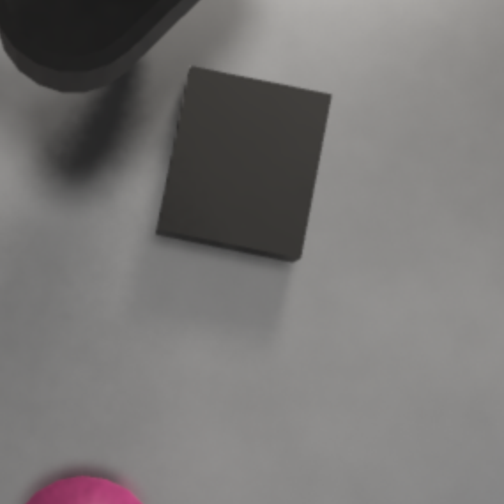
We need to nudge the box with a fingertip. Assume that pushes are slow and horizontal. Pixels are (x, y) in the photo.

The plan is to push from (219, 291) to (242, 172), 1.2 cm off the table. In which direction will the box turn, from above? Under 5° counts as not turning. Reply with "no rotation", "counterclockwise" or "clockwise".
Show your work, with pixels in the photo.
In the photo, it goes mostly up.
The center of mass is at (242, 165).
The push's line passes through the center of mass.
Pushing up, through the center of mass, slides it with almost no turn.
Answer: no rotation
